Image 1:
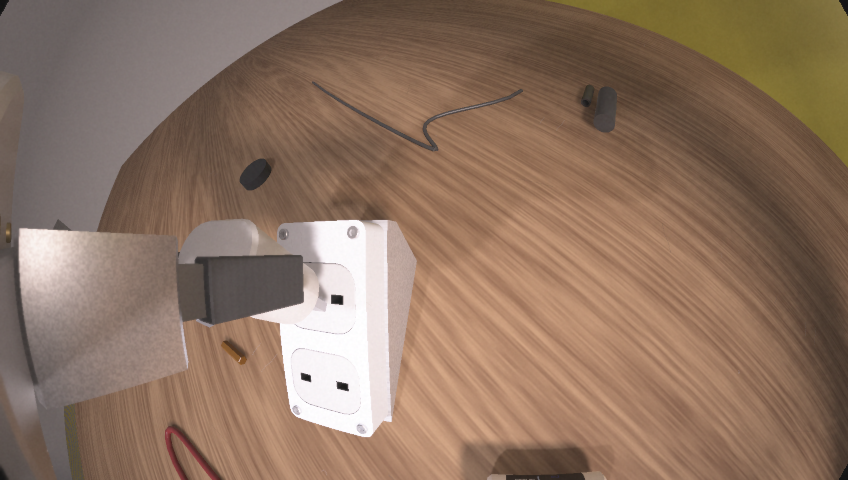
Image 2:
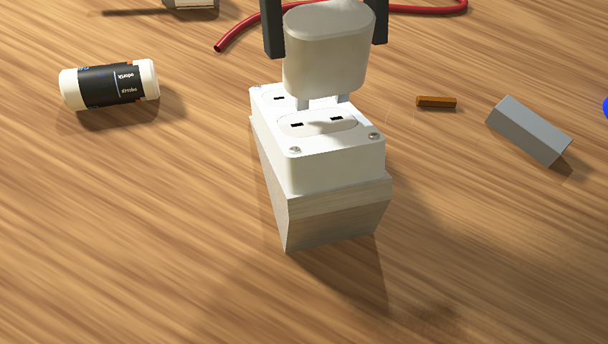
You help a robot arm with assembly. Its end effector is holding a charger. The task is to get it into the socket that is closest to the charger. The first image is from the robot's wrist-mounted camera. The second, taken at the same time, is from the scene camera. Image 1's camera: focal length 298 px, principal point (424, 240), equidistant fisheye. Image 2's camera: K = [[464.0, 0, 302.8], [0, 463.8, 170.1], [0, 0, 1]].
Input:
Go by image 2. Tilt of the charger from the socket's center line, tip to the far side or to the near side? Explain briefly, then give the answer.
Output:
If it were straight, the charger would be seen about 68° from end-on
It's seen about 43° from end-on
Its tail end leans 68 - 43 = 25° to the near side, so its tip points to the far side
=> far side
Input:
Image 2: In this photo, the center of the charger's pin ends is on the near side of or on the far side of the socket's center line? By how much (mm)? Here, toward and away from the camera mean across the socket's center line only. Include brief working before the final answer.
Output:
Image 2: tip at (321, 104), socket at (317, 121)
Image 1: tip at (300, 304), socket at (317, 297)
Let g be the gap along the axis, d the offset away from image 2's camera, and s the offset to the right in image 2
s ≈ 3.0 mm
In image 2 it looks 8.7 mm out along the axis: 0.92 g + 0.4 d = 8.7
In image 1 it looks 1.2 mm across the axis (down is positive): 0.85 d - 0.53 s = 1.2
Solving: g = 8.0 mm, d = 3.3 mm
=> far side, 3.3 mm
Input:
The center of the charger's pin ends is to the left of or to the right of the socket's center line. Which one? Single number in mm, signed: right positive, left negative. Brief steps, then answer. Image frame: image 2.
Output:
Tip at (321, 104), socket at (317, 121)
Gap along the axis ≈ 8.1 mm
Pushed straight in, it lands at (322, 118)
Its miss has a component of 5.6 px right
Scale that way ≈ 1.86 px/mm
Offset = 5.6 / 1.86 = 3.0 mm
=> 3.0
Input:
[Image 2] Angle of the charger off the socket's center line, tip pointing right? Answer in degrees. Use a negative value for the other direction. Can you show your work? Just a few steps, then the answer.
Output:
Tip at (321, 104)
50 mm back along its center line: (328, 26)
If it were straight, that would be at (317, 6)
The difference has a component of 9.5 px right
At about 2.17 px/mm, that's 9.5 / 2.17 = 4.4 mm
Its tail end leans asin(4.4 / 50) = 5° that way, so its tip points left
=> -5
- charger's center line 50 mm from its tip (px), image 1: (220, 259)
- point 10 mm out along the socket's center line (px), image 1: (304, 300)
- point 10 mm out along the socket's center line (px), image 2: (316, 103)
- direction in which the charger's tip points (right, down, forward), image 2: [-0.03, 0.57, 0.82]
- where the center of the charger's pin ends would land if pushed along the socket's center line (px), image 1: (311, 302)
